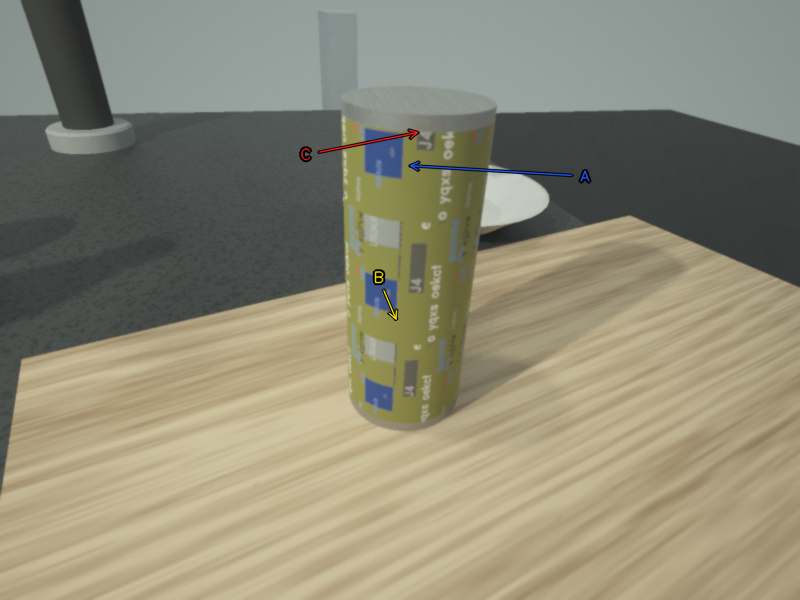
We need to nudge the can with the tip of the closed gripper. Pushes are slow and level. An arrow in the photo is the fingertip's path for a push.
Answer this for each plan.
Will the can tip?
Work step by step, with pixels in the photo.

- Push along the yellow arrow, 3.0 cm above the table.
Center of mass: (409, 270)
Path: (383, 290) to (395, 319)
The push is 3.0 cm up, and the edge of the base is 2.6 cm past the center of mass.
Tipping takes table friction over about 0.9, and most tables have less.
Answer: No
